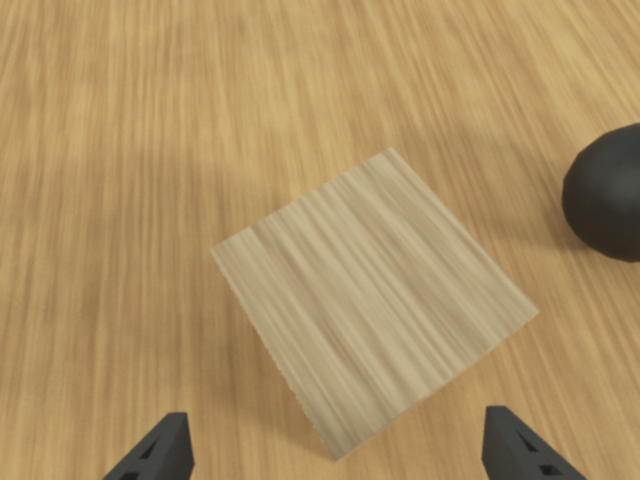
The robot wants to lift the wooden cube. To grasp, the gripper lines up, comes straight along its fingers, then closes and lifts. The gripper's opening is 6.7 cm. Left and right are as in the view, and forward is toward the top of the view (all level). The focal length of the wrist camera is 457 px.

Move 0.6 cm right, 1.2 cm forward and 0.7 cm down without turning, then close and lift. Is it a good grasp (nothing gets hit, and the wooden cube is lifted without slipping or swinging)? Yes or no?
No

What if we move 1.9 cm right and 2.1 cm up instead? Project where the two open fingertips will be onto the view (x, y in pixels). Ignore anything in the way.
[258, 431] and [620, 424]

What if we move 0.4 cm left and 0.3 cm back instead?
[173, 453] and [469, 447]

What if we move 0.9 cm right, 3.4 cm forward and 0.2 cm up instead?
[238, 294] and [498, 287]
